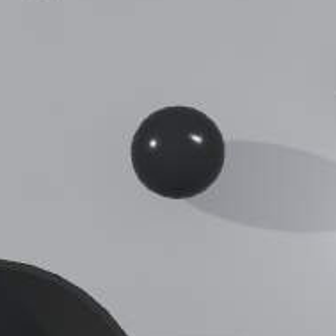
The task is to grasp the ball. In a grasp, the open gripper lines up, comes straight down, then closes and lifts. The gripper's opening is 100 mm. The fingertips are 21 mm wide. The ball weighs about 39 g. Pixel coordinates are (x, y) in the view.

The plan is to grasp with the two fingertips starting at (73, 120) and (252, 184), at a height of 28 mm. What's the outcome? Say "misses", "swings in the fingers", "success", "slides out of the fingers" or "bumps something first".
success
